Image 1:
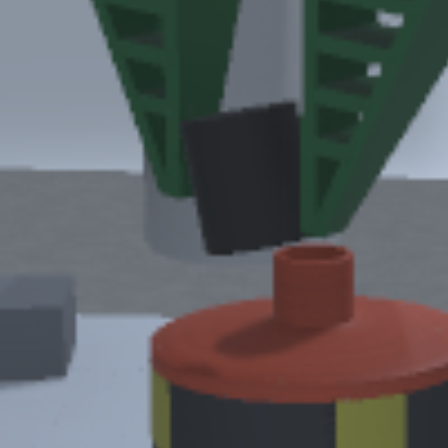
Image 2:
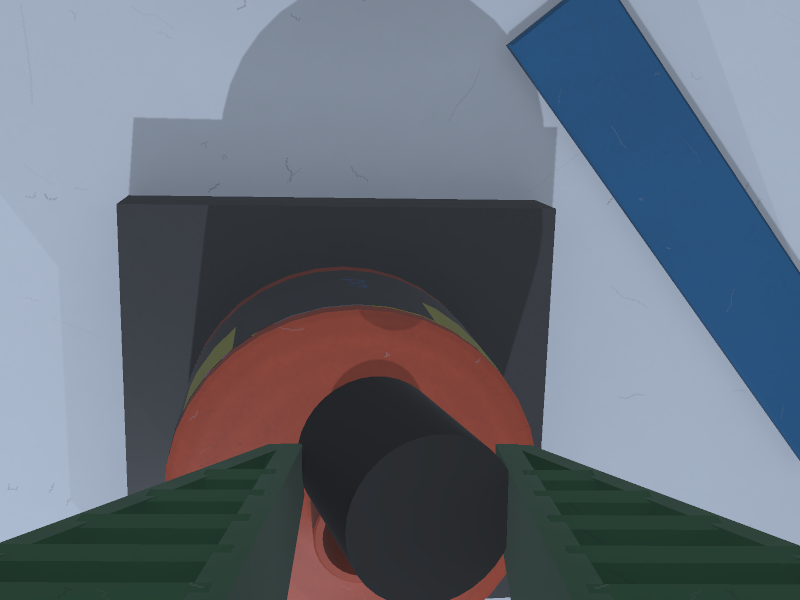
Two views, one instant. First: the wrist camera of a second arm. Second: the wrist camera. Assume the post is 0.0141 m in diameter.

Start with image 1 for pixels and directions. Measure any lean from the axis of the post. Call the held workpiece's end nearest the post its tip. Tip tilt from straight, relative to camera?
6° toward the camera.
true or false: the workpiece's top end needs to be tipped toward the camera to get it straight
true
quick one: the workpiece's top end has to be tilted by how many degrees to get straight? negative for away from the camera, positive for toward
+6°
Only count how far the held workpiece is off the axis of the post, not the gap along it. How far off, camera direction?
12 mm too close to the camera.
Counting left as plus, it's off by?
8 mm
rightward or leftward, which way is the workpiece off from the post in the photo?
leftward
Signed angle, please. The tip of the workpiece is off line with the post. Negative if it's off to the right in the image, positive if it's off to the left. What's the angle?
-10°
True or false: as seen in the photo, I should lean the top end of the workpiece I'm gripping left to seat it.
False
